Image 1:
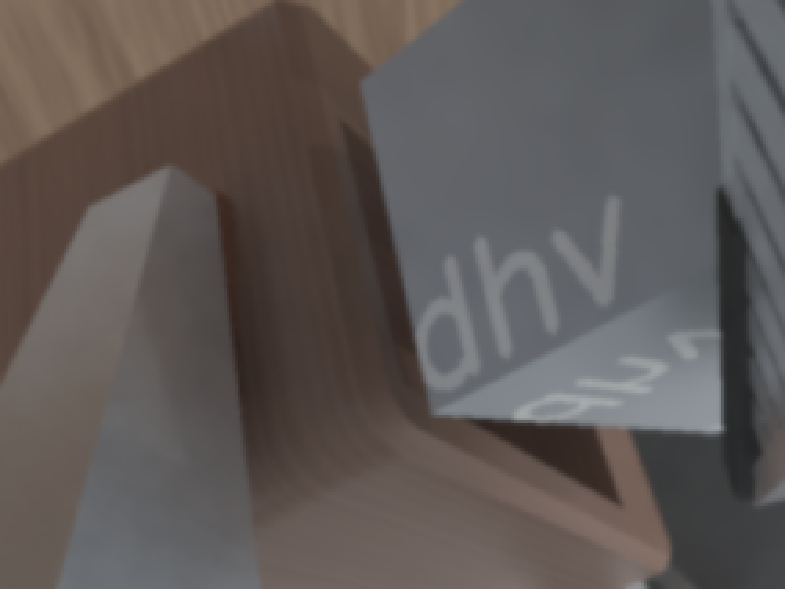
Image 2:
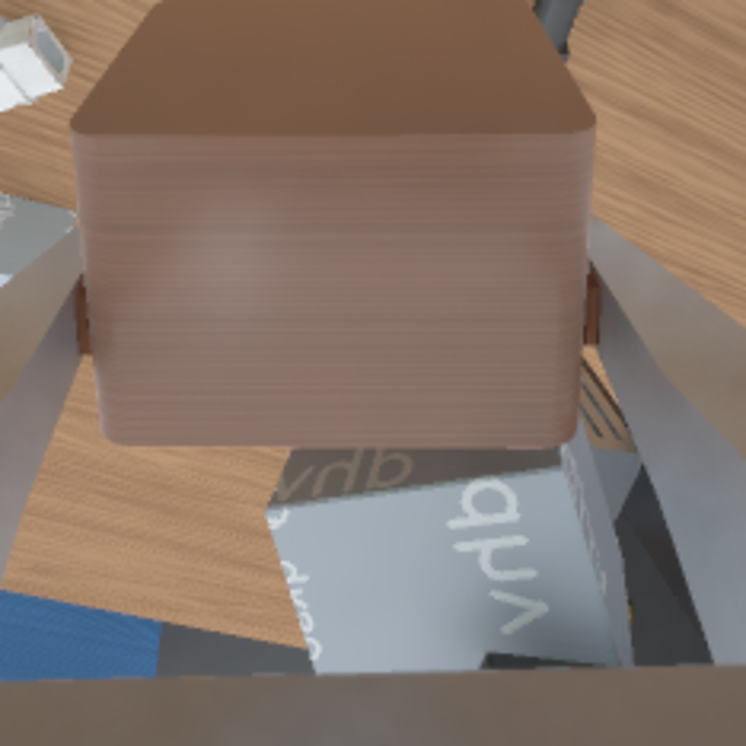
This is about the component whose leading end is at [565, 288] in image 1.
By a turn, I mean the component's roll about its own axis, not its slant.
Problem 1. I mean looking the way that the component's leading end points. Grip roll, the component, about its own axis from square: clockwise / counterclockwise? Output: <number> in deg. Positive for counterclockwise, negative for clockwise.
22
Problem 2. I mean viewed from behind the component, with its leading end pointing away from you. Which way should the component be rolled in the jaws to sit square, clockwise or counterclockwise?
Clockwise
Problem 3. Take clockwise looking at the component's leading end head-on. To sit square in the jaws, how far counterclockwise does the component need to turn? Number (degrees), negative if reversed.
22
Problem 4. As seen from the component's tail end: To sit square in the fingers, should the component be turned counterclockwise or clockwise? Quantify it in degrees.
Clockwise, 22°
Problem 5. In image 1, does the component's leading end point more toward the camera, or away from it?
Away
